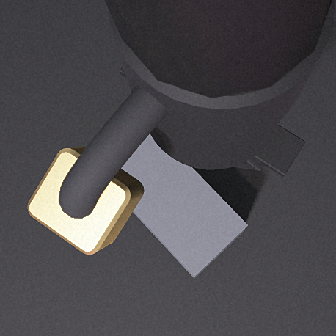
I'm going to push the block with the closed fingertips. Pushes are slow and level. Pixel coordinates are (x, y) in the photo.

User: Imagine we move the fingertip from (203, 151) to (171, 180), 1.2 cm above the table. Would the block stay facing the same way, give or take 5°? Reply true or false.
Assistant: false
